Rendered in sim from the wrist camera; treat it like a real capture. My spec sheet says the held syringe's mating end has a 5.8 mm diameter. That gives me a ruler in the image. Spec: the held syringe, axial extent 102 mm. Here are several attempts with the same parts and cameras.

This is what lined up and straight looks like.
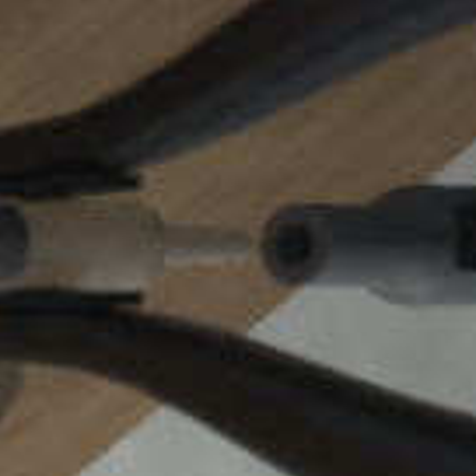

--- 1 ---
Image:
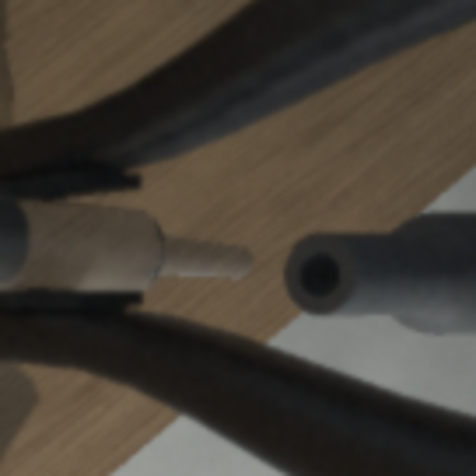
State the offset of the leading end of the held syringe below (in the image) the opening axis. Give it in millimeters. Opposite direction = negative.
-2.0

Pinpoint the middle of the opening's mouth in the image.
[319, 274]

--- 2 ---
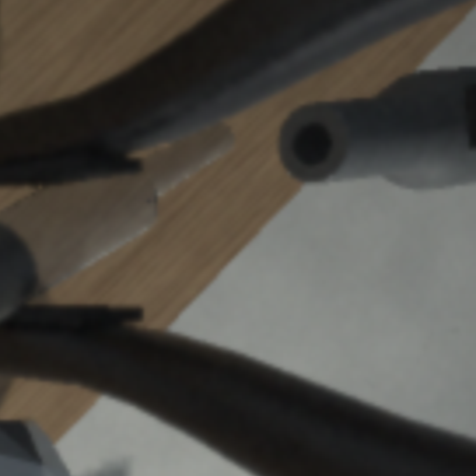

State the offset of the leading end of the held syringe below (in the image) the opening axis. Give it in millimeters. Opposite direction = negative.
-2.6

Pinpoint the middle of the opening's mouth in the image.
[311, 144]

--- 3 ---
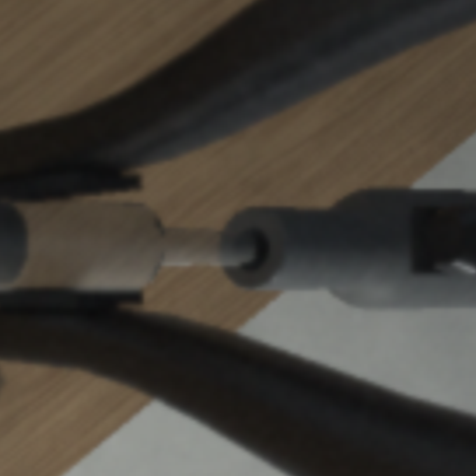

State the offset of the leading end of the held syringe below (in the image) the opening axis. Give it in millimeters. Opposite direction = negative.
-0.2

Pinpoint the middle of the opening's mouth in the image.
[250, 248]

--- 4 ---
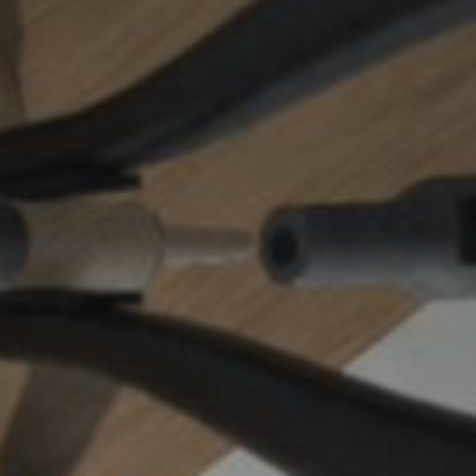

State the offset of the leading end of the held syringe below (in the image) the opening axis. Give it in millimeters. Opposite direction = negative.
-0.6

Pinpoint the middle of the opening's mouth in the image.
[282, 246]

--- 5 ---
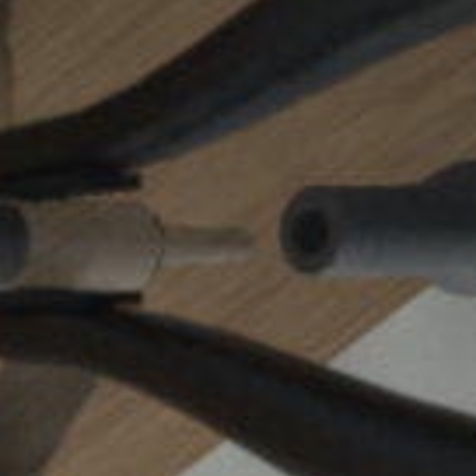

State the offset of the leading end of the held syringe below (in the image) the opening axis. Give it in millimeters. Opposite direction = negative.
1.7

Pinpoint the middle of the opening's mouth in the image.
[309, 231]

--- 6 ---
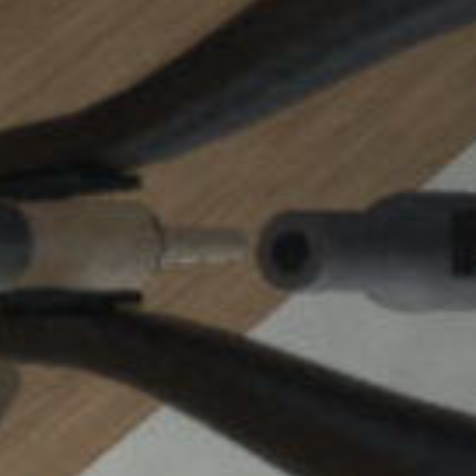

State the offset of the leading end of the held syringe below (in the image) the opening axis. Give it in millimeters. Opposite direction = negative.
-1.2

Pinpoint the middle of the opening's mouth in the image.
[289, 251]

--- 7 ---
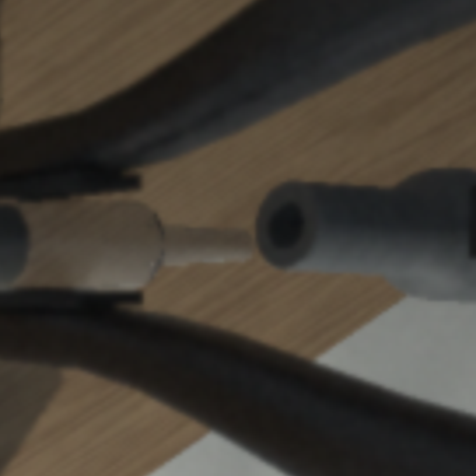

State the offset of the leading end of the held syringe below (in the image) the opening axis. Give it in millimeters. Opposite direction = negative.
3.2

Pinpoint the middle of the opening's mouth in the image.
[285, 225]
